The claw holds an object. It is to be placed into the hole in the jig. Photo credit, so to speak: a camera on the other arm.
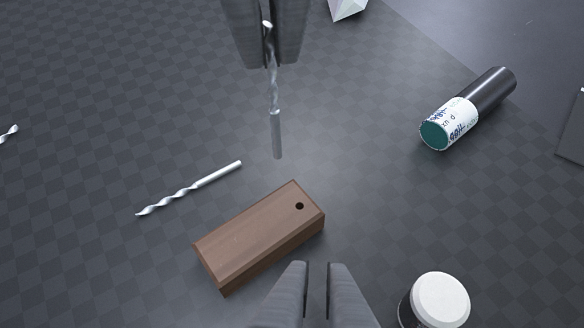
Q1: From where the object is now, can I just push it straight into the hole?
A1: Not yet. Shift the object 8.6 mm to the right and 4.5 mm toward the viewer. Then slide it straight in.
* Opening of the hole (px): [299, 205]
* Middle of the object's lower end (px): [277, 156]
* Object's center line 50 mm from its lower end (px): [270, 62]
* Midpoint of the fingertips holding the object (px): [270, 58]
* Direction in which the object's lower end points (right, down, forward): [0.00, 0.56, 0.83]
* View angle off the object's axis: 36°
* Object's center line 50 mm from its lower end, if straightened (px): [268, 61]
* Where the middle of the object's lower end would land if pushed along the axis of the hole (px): [281, 199]
